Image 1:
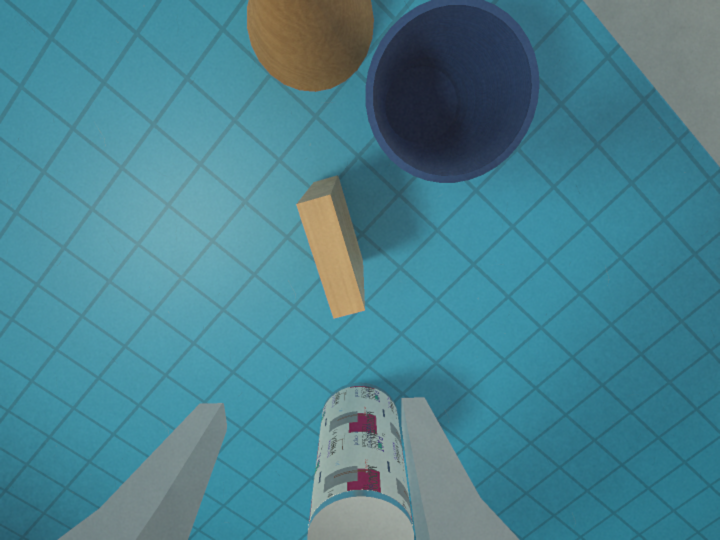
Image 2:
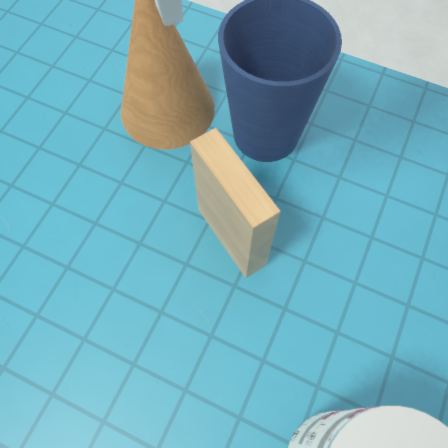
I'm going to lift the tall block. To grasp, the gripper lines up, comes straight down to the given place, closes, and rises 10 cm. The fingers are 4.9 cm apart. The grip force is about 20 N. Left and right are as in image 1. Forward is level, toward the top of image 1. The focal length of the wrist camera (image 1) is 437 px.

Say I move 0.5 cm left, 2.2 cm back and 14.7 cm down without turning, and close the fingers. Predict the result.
It's held firmly, and lifts cleanly.

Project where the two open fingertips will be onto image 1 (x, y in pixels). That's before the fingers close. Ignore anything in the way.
[289, 295] and [369, 292]

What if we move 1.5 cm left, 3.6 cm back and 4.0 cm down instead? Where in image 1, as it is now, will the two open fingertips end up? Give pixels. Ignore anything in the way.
[224, 429] and [349, 425]

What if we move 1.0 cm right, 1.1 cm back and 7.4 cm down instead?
[297, 332] and [407, 329]

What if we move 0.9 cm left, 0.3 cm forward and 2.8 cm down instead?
[221, 355] and [366, 351]

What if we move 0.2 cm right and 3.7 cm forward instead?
[218, 291] and [412, 285]

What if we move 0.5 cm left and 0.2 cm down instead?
[210, 410] and [383, 405]

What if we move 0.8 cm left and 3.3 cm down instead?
[230, 356] and [369, 352]

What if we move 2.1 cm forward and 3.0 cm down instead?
[245, 302] and [394, 298]
